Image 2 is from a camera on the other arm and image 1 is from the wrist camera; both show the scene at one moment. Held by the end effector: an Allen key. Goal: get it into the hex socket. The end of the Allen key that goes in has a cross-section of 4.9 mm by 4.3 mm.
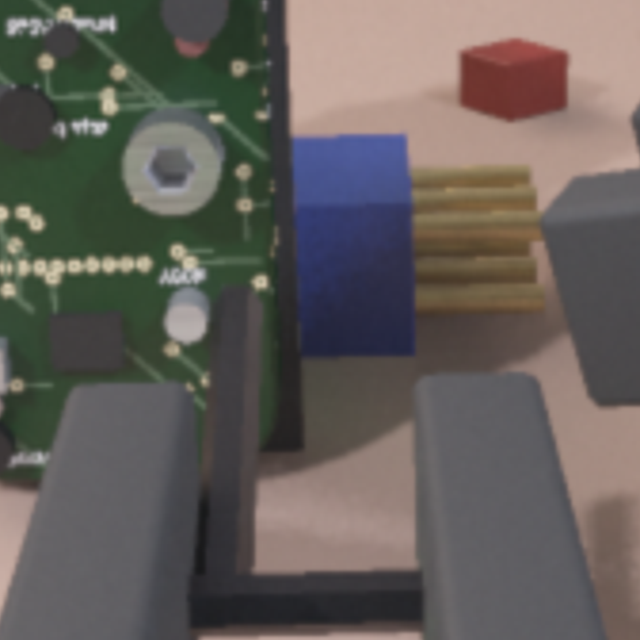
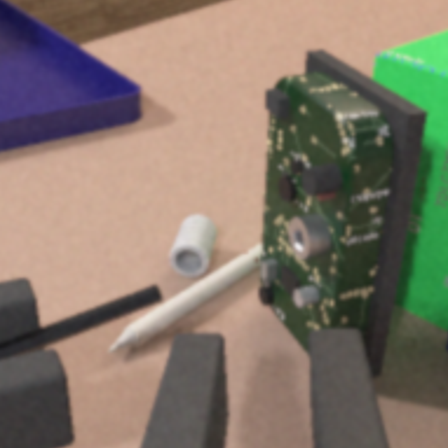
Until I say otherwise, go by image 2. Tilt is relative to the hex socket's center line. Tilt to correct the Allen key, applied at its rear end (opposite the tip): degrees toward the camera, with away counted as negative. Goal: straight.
5°

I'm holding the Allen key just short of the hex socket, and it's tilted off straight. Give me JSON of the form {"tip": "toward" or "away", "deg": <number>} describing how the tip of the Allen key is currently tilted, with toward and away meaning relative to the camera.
{"tip": "toward", "deg": 5}

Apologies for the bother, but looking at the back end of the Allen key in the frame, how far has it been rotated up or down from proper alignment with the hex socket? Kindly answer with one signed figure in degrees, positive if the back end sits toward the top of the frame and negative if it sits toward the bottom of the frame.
-8°

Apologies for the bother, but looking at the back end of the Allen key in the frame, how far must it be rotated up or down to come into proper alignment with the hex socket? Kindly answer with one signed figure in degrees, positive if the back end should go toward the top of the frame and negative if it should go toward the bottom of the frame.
+8°

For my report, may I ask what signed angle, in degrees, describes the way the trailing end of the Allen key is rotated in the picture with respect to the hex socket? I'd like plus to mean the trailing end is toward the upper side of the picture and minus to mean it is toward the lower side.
-8°

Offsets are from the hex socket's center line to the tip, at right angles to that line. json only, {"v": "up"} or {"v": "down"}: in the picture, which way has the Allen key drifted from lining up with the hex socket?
{"v": "down"}

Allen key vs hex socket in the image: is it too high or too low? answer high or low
low

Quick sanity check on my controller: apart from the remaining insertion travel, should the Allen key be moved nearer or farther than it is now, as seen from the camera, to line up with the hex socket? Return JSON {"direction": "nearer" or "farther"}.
{"direction": "farther"}
